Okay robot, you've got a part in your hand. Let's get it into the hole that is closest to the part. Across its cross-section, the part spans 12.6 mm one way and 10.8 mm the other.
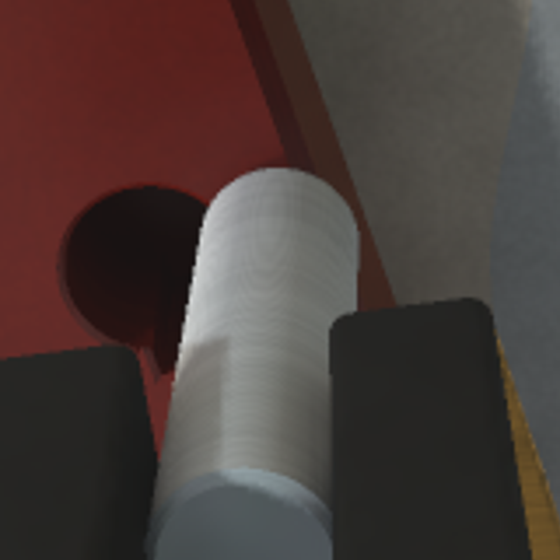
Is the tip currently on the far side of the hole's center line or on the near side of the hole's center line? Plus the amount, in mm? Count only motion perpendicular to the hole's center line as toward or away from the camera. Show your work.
Tip at (280, 237), hole at (151, 271)
Gap along the axis ≈ 0.3 mm
Pushed straight in, it lands at (280, 236)
Its miss has a component of 47.9 px to the near side
Scale that way ≈ 13.32 px/mm
Offset = 47.9 / 13.32 = 3.6 mm
=> near side, 3.6 mm
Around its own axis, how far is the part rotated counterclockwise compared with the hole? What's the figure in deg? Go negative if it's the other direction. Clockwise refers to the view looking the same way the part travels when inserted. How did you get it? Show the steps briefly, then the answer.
Across its tip, its midline runs from (212, 246) to (348, 229)
Matched to the hole, that would run from (215, 257) to (345, 218)
So it's rolled about 10° clockwise
=> -10
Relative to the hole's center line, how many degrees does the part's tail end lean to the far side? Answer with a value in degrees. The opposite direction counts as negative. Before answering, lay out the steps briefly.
If it were straight, the part would be seen about 22° from end-on
It's seen about 23° from end-on
Its tail end leans 23 - 22 = 1° to the far side, so its tip points to the near side
=> 1
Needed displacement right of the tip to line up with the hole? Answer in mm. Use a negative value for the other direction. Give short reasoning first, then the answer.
Tip at (280, 237), hole at (151, 271)
Gap along the axis ≈ 0.3 mm
Pushed straight in, it lands at (280, 236)
Its miss has a component of 124.3 px right
Scale that way ≈ 14.42 px/mm
Offset = 124.3 / 14.42 = 8.6 mm
=> -8.6
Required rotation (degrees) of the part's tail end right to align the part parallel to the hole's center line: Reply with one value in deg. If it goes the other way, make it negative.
1
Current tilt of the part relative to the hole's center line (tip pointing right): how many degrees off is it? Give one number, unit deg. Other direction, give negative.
1
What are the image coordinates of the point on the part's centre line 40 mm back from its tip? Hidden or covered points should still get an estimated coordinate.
(249, 523)
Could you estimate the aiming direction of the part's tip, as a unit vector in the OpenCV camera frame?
[0.08, -0.33, 0.94]
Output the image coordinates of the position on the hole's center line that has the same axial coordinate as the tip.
(151, 272)
